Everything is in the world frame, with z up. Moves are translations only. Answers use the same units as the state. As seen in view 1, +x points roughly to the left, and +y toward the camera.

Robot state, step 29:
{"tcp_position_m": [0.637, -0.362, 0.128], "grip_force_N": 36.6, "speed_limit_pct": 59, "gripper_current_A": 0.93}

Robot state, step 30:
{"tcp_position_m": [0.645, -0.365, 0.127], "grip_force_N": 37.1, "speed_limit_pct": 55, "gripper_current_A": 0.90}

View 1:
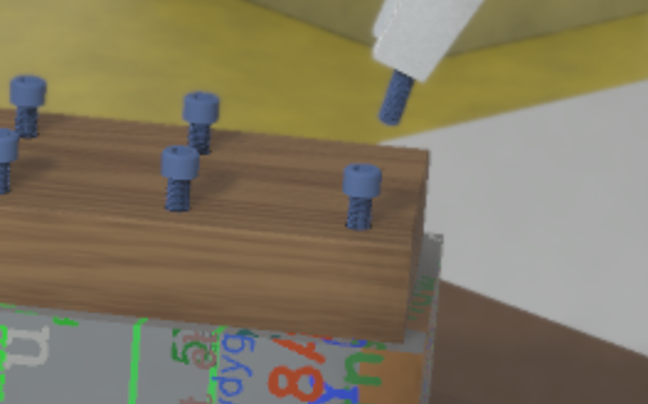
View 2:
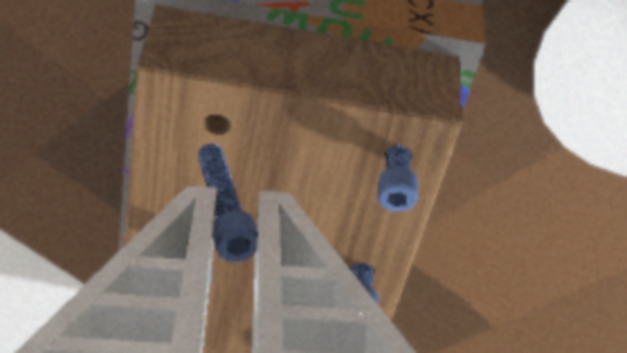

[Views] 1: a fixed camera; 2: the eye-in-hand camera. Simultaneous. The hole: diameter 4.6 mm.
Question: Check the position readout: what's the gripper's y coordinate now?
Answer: -0.365 m

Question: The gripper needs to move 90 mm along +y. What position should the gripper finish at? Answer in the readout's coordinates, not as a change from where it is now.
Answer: [0.645, -0.275, 0.127]

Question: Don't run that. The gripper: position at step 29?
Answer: [0.637, -0.362, 0.128]
